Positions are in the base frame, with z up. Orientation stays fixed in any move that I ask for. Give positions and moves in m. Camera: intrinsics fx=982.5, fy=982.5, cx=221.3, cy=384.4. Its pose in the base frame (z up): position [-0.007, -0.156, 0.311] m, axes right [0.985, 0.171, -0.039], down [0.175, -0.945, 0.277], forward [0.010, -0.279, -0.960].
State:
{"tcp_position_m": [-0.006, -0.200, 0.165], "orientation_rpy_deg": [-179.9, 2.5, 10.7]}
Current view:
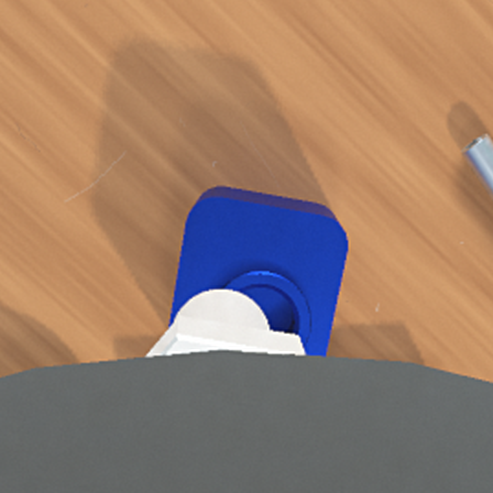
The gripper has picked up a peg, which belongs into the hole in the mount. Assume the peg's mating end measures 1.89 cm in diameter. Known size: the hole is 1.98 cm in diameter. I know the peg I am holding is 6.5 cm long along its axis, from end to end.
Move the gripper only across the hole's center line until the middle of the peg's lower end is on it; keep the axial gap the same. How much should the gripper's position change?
[0.010, -0.015, 0.000]
